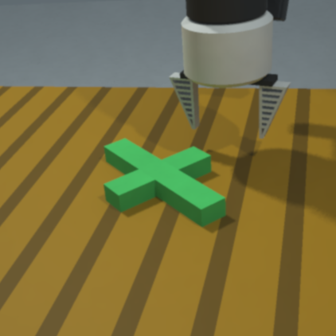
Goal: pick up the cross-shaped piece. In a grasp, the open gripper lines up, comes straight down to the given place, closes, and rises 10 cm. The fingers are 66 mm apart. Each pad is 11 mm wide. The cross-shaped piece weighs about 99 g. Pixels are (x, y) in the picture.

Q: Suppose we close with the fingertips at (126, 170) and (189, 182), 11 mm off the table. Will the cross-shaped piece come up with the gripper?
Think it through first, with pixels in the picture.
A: Way in: a finger hits the cross-shaped piece at (190, 179).
Answer: No.
